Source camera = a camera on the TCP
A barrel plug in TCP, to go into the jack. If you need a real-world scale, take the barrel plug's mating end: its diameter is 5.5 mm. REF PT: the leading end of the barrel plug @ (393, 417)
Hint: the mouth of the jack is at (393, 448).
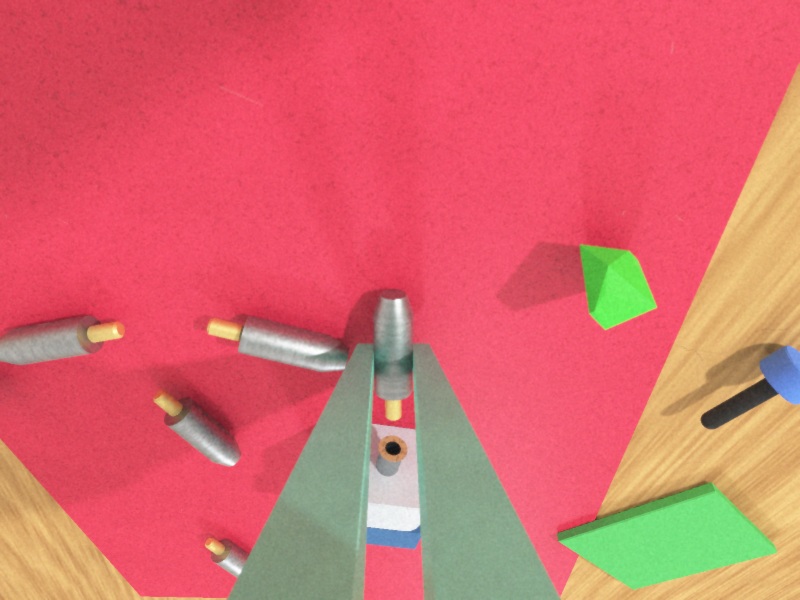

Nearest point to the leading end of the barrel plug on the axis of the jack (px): (403, 418)
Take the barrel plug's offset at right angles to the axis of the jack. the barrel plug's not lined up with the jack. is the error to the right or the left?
to the left
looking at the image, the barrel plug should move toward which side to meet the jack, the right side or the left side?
the right side
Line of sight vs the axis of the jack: 34 degrees
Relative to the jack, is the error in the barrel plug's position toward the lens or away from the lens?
Toward the lens
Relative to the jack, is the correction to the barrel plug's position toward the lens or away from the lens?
Away from the lens
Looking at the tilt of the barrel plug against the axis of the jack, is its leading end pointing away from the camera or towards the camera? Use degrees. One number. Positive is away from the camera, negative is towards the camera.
-15
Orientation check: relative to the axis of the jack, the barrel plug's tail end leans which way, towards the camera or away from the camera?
Away
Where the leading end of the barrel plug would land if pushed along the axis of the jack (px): (383, 447)
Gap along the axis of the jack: 19.0 mm
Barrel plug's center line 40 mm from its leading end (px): (393, 310)
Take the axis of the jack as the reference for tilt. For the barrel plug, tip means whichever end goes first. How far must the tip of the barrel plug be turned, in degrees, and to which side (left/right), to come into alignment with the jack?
14 degrees, left
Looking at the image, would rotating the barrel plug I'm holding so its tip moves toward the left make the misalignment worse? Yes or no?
No
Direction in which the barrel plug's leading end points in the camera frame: [0.00, 0.91, 0.42]
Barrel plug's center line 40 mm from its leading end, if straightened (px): (418, 337)
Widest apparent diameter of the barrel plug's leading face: 11 px
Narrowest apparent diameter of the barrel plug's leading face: 7 px
